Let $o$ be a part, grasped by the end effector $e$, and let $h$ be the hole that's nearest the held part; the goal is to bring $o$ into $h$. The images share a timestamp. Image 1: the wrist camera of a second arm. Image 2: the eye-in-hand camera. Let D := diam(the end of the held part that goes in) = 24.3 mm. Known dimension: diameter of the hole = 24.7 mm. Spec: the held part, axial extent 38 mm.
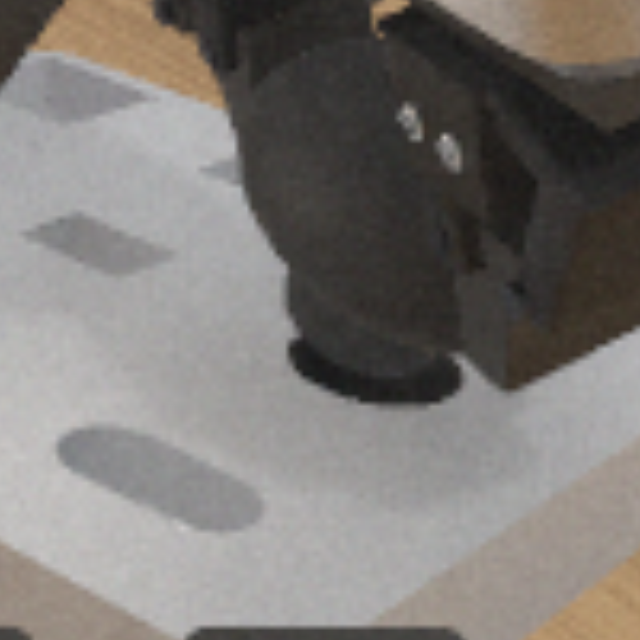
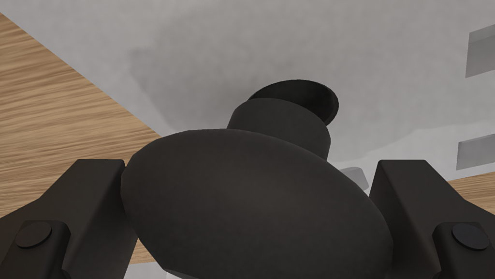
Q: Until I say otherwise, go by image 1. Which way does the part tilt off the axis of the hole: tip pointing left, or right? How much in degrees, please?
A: Left, 15°
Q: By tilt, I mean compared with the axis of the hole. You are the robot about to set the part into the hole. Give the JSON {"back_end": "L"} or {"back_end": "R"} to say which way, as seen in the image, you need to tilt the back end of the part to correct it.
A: {"back_end": "L"}
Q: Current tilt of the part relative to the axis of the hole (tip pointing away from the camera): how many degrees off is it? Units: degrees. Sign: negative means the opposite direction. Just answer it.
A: 14
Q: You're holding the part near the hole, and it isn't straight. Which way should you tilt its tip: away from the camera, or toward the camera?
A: toward
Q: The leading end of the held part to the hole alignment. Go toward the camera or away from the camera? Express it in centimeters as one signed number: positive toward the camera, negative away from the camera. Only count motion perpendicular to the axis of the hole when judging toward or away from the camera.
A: -0.76
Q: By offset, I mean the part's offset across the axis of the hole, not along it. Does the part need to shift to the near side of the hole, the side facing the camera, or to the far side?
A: far
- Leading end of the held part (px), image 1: [358, 318]
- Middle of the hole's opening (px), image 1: [375, 364]
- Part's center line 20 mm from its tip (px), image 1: [418, 215]
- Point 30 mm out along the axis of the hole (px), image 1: [413, 176]
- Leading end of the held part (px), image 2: [281, 128]
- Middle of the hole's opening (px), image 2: [290, 113]
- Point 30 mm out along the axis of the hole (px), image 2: [304, 217]
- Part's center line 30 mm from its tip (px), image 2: [241, 251]
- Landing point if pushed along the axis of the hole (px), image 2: [277, 96]
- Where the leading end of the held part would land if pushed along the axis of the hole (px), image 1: [346, 381]
